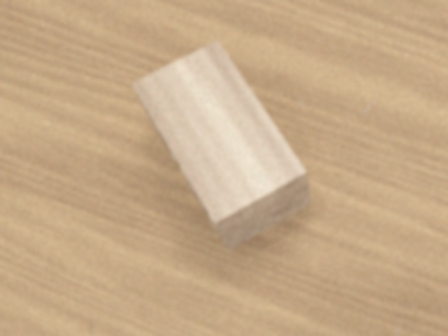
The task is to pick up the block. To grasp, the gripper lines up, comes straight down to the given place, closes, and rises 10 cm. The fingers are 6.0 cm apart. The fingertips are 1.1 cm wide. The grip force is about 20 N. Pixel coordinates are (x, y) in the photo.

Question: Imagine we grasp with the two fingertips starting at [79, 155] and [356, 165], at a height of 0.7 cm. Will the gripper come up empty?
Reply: No.
